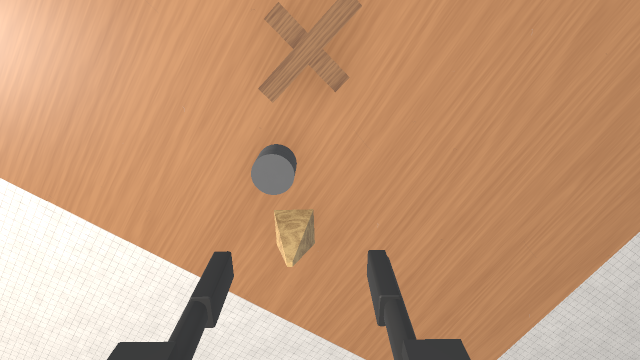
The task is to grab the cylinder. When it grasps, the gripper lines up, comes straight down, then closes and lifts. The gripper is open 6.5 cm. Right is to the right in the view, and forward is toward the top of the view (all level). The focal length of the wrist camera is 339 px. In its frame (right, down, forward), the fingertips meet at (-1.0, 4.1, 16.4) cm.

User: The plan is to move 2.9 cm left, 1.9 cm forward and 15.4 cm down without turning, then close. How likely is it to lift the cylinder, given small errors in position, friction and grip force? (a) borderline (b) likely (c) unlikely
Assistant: c

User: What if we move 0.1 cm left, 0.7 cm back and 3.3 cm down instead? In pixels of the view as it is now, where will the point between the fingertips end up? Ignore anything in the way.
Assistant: (301, 240)

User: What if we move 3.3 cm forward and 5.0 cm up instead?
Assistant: (289, 268)

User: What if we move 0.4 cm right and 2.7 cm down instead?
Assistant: (310, 235)

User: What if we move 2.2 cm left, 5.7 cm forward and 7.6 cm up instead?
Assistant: (174, 246)
